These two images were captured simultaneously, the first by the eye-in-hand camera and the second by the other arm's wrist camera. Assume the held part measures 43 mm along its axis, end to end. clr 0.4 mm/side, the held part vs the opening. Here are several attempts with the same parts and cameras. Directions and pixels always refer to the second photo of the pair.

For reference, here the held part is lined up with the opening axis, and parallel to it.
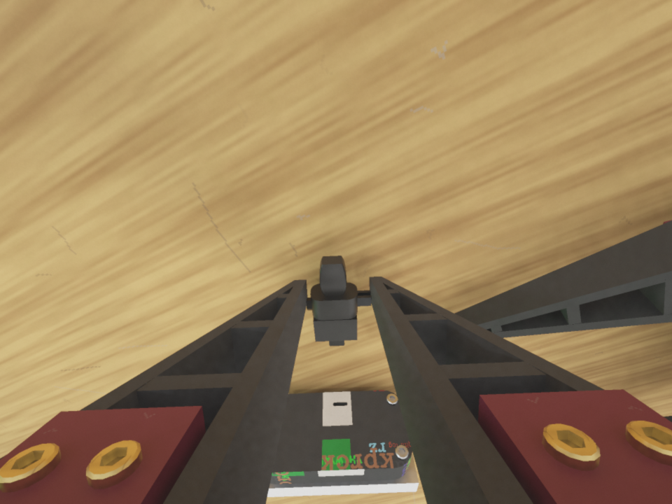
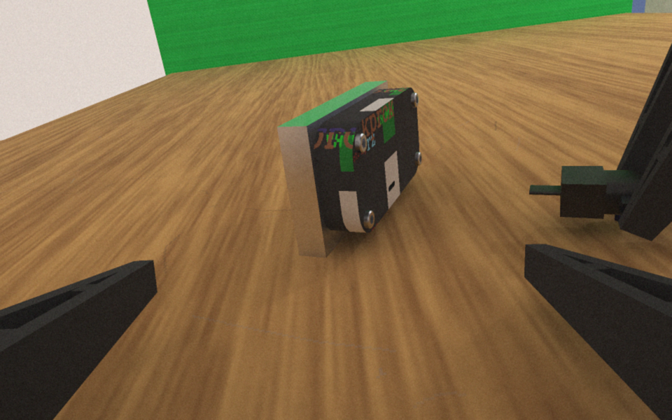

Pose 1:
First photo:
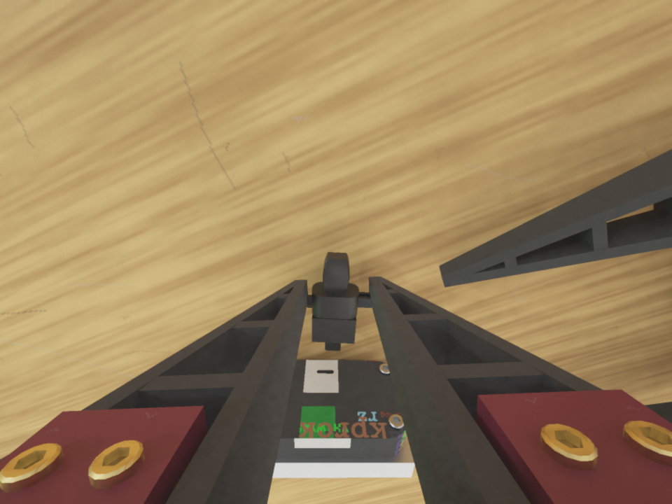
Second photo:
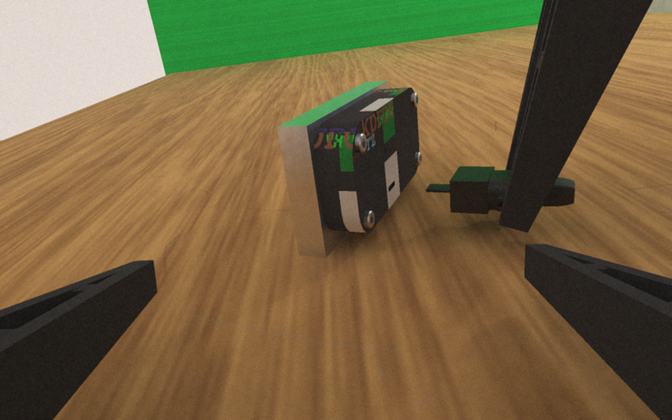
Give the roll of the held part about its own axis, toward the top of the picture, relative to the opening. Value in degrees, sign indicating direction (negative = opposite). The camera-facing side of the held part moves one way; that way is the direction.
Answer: 2

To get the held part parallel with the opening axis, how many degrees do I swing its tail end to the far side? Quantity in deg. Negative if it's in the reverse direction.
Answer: 0

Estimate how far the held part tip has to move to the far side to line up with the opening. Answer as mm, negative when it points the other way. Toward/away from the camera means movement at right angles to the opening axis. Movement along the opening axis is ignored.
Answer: 2.9

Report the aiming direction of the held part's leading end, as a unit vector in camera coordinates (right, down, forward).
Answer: [-0.91, -0.05, 0.41]

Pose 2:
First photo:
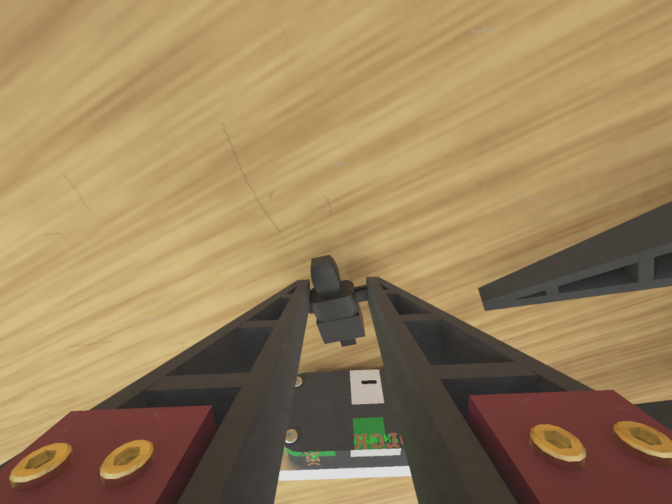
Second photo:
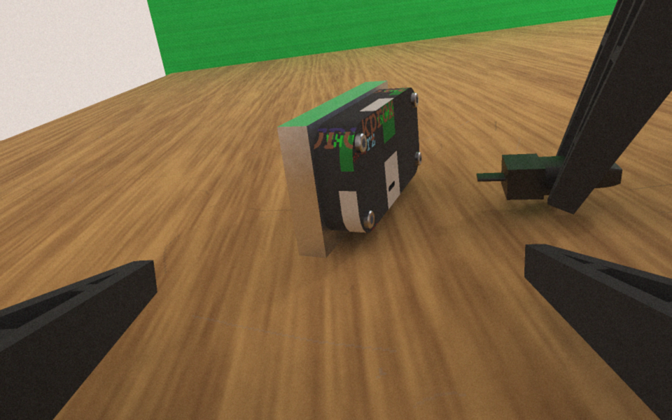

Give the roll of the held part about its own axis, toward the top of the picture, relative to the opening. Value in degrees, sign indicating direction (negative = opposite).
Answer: 0

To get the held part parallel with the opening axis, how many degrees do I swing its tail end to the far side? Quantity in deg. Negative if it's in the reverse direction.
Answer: -12

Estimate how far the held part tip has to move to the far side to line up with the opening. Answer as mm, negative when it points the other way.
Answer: -8.1

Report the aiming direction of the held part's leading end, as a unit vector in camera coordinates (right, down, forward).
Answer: [-0.98, 0.02, 0.22]
